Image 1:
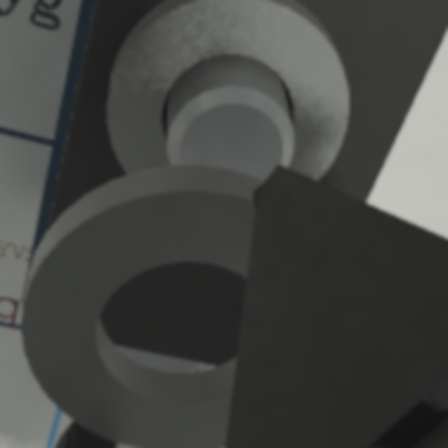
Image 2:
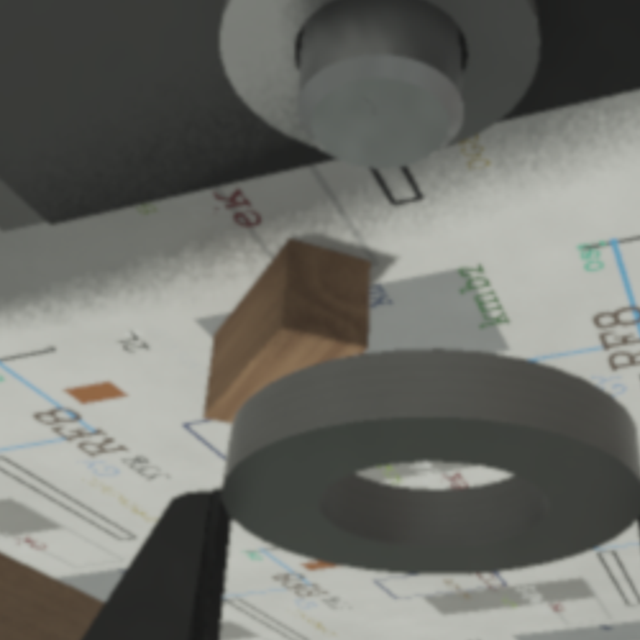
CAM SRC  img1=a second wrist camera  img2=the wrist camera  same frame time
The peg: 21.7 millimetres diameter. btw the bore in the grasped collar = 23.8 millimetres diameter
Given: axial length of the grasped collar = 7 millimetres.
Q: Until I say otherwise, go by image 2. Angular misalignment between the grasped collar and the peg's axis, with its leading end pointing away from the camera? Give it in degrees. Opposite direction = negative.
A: 0
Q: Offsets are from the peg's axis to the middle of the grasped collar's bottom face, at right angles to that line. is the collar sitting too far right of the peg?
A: yes
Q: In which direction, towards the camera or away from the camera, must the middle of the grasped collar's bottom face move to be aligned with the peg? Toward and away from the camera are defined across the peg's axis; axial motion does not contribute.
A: towards
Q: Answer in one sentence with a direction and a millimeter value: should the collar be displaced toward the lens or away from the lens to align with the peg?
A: It should be displaced 5.9 mm toward the lens.
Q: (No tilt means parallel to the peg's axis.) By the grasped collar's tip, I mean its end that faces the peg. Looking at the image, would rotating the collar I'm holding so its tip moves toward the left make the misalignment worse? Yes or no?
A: No
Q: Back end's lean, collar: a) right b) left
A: b
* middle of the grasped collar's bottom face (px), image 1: (184, 307)
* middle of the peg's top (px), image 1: (231, 152)
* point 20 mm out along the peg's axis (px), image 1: (237, 215)
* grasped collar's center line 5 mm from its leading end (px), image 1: (185, 329)
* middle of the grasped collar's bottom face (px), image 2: (434, 446)
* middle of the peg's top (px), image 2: (380, 125)
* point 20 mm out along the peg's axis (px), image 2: (378, 255)
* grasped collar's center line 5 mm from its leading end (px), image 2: (433, 491)
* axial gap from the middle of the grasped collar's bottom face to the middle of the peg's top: 40.7 mm
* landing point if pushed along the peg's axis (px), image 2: (427, 154)
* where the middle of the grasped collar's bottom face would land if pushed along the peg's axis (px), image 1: (182, 161)
